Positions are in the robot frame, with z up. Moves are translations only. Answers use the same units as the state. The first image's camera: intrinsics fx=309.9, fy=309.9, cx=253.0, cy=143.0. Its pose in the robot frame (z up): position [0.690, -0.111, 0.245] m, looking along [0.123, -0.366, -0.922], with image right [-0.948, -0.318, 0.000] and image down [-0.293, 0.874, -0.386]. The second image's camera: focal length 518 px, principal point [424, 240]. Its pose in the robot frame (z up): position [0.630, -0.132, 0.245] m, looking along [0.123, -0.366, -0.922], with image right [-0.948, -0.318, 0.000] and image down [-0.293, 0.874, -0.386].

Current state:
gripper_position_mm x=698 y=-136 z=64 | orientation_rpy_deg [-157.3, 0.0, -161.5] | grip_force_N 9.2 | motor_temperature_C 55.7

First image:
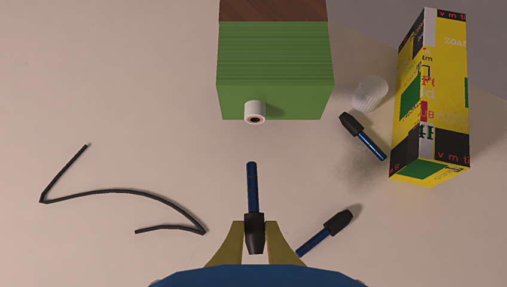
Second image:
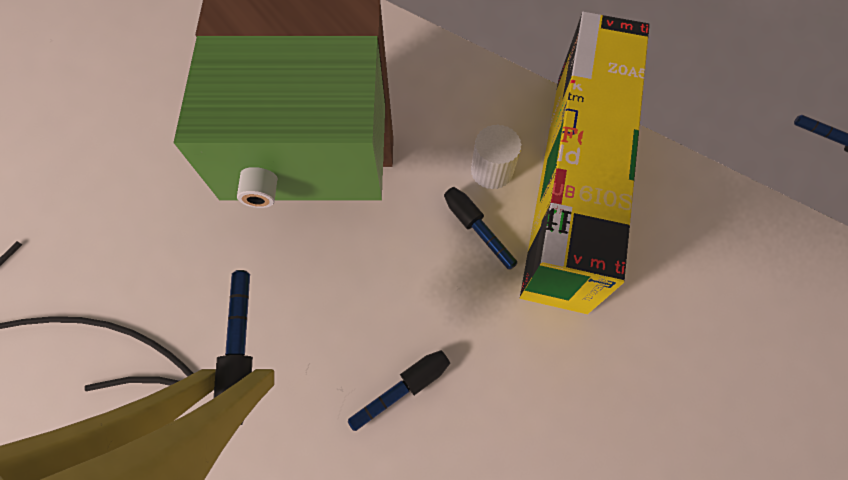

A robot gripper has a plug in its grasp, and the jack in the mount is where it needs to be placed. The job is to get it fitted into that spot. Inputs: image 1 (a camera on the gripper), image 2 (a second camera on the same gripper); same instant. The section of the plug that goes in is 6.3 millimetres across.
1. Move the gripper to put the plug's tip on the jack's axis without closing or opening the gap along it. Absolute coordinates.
x=696 y=-137 z=66
